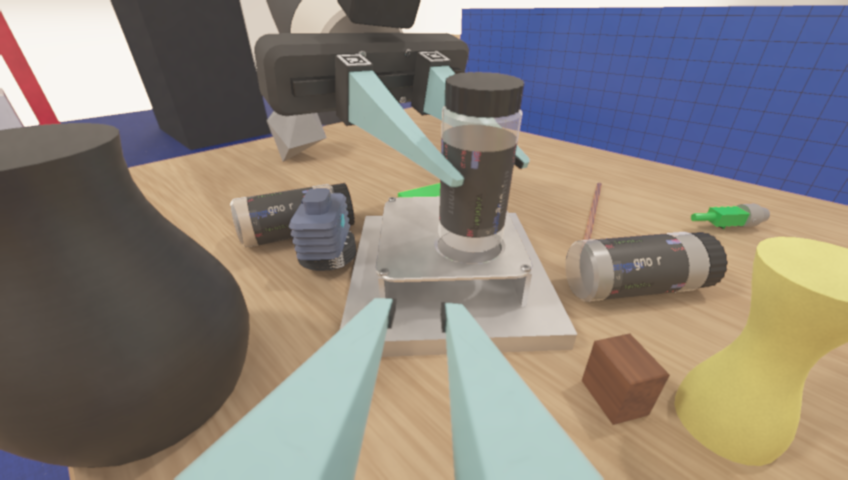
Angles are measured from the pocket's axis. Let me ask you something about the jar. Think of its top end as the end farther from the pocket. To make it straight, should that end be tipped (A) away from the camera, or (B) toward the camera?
A

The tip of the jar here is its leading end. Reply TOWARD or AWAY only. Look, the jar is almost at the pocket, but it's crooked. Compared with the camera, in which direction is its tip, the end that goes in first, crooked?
AWAY
